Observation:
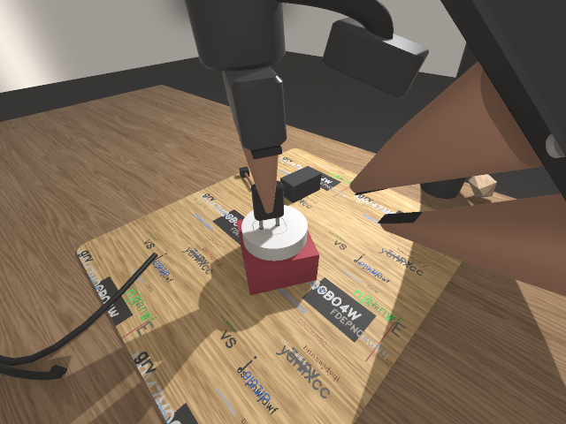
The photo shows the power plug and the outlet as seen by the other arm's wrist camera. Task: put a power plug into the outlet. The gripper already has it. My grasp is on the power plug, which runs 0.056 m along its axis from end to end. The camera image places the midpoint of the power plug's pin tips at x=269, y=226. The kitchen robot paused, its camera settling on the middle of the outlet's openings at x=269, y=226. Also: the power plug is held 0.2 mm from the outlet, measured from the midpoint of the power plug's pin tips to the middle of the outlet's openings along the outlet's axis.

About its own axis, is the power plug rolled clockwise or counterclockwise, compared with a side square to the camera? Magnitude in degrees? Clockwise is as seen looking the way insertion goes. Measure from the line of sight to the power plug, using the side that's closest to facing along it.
counterclockwise, 10°
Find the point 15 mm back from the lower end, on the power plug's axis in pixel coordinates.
x=269, y=216
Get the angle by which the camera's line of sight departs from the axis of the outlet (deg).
48°
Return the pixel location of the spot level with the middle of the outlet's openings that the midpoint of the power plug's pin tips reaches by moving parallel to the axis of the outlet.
x=269, y=226
